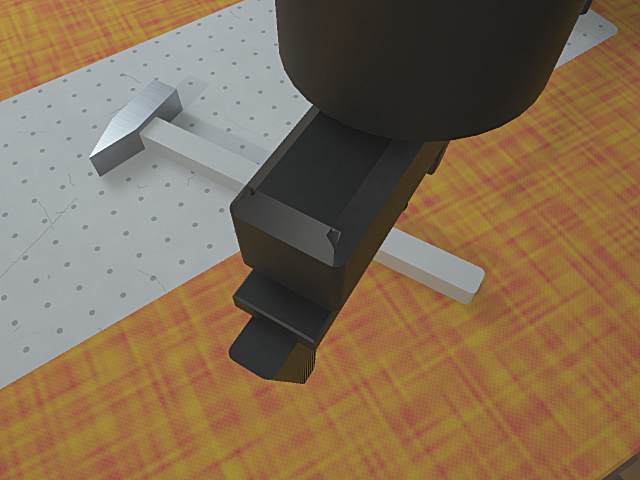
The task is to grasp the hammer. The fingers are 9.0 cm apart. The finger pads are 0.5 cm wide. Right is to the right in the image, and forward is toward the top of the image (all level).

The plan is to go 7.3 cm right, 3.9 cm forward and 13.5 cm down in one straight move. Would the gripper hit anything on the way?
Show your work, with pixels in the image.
Path of the gripper's tip: [374, 258] to [471, 309]
Height above the table: 11.9 cm to -1.6 cm
After 14.0 cm, a finger hits the table at [429, 370].
Answer: Yes
